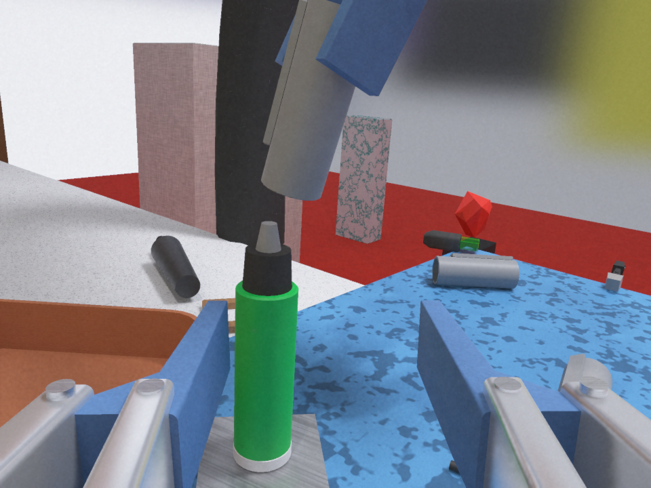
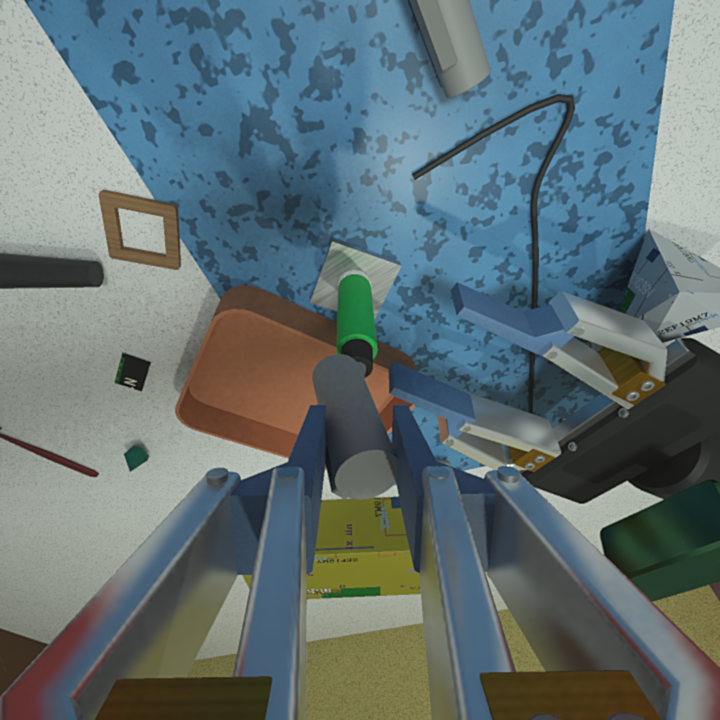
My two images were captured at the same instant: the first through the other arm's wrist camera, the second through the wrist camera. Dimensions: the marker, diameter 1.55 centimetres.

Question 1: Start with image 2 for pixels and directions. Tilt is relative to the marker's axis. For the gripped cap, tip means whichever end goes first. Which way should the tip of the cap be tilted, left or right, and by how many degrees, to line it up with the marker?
Right, 11 degrees
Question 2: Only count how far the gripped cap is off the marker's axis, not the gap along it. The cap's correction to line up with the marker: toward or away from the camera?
Away
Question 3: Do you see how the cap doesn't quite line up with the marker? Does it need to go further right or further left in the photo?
It needs to go further right.
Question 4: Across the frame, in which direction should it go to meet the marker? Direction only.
right
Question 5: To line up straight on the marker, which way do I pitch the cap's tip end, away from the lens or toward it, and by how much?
Toward the lens, 9°
